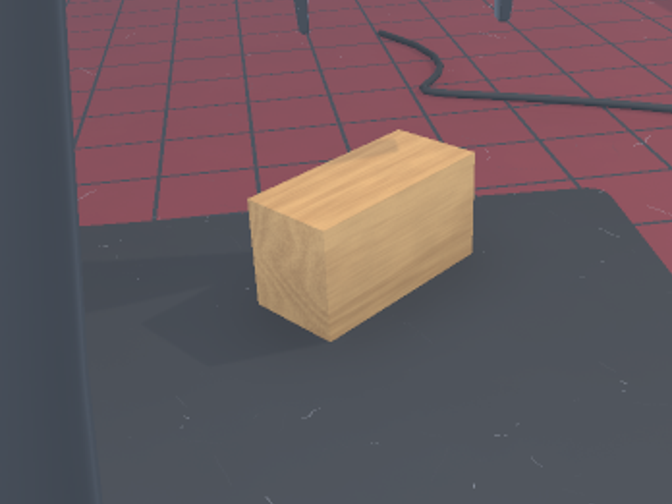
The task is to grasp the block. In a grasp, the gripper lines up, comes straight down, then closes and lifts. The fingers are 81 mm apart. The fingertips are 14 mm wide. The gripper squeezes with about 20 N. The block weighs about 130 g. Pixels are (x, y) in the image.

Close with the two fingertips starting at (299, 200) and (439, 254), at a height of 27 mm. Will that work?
Yes
